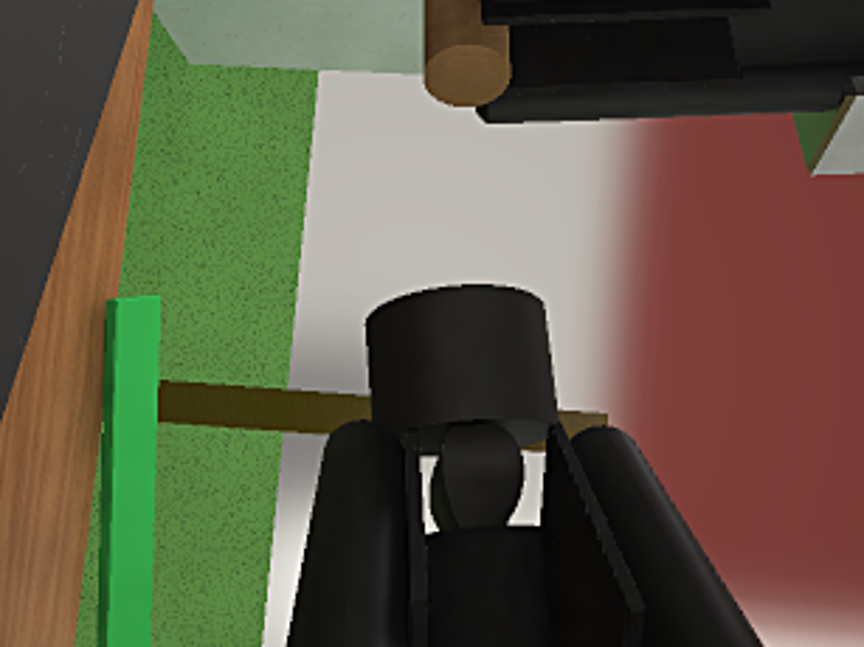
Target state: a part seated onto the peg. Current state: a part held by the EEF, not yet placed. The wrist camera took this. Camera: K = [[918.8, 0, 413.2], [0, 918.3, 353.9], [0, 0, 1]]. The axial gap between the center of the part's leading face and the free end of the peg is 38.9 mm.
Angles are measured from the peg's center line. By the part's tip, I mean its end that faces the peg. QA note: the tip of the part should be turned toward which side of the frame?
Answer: Right
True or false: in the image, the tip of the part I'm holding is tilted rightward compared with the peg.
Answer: False
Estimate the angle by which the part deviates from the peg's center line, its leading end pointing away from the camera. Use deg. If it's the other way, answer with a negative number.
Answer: -11
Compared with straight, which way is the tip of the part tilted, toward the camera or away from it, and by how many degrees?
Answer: Toward the camera, 11°
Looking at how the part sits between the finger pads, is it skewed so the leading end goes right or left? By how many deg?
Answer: 6 degrees left
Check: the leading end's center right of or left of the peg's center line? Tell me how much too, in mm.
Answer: 2 mm left
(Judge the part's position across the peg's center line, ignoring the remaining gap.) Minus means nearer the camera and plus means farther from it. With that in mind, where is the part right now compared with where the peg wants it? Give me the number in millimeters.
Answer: +1 mm
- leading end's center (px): [454, 315]
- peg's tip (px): [466, 77]
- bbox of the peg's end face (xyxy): [423, 44, 510, 107]
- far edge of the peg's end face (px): [466, 107]
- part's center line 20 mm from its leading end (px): [469, 471]
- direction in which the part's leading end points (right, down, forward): [-0.08, -0.96, 0.28]
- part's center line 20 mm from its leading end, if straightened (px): [455, 464]
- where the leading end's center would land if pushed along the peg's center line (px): [452, 83]
